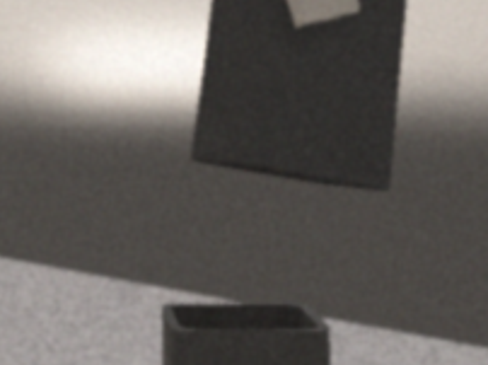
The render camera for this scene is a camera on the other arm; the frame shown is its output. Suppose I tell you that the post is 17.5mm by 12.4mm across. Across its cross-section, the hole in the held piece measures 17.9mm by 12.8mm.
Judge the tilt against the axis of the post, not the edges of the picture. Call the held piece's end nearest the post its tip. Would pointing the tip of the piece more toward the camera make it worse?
Yes

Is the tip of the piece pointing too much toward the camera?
Yes

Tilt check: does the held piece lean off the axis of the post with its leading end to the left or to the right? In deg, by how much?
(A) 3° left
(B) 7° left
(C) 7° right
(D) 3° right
B

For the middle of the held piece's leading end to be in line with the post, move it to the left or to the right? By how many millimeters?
Left, 5.4 mm

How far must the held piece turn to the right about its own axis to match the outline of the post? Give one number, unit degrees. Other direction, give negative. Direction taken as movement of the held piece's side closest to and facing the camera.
-26

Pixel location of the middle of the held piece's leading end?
(288, 176)

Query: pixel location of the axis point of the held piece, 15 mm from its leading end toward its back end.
(302, 47)

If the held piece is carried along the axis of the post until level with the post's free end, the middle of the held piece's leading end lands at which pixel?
(291, 317)
